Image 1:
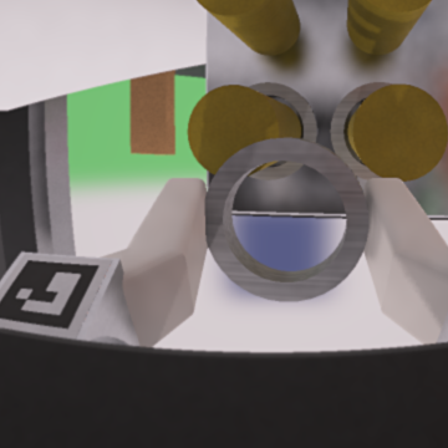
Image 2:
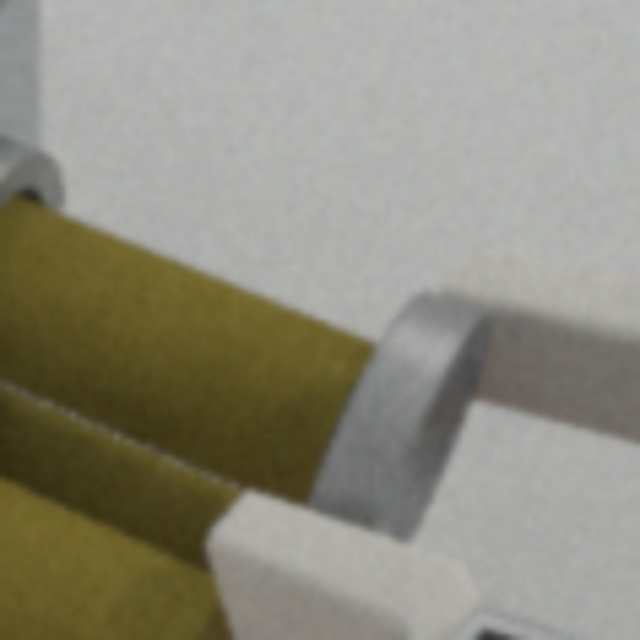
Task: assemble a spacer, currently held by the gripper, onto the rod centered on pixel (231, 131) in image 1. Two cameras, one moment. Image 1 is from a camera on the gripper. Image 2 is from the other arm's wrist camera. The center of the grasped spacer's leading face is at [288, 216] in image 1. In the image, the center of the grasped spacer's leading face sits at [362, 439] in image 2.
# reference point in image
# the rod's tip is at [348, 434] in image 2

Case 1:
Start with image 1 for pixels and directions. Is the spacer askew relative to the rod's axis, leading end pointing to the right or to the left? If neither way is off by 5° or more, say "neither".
neither
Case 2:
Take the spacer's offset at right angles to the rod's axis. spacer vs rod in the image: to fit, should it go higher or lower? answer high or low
high
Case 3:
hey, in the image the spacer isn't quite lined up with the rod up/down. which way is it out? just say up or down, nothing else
down
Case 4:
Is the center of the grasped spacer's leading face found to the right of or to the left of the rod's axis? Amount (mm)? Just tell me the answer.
14 mm right
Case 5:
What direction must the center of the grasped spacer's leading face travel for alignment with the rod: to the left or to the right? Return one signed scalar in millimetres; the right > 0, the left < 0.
-14
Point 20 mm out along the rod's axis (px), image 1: [203, 132]
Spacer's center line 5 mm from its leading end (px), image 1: [284, 221]
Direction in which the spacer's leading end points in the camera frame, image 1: [0.17, -0.12, 0.98]
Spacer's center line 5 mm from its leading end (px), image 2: [406, 458]
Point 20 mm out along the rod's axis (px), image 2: [510, 503]
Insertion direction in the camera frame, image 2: [-0.87, -0.40, 0.28]
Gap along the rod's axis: 6 mm
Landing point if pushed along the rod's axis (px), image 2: [313, 418]
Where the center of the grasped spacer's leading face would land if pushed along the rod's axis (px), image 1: [291, 211]
